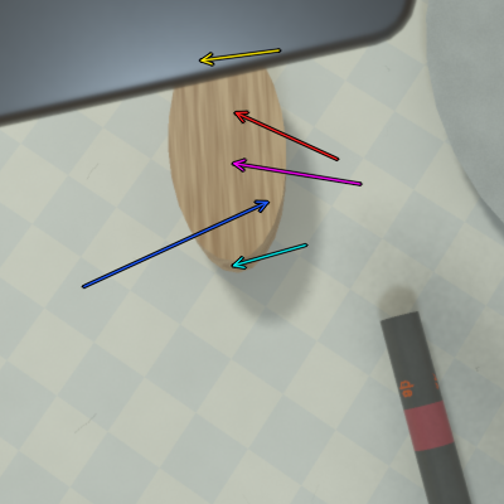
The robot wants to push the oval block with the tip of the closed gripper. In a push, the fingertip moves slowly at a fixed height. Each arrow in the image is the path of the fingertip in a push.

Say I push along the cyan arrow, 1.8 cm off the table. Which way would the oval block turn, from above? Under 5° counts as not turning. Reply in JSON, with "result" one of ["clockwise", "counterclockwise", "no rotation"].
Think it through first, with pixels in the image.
The push goes from (305, 245) to (233, 265).
In the image, it goes mostly left.
The center of mass is at (229, 155).
The push's line passes below the center of mass.
Pushing left, below the center of mass, turns it clockwise.
Answer: {"result": "clockwise"}
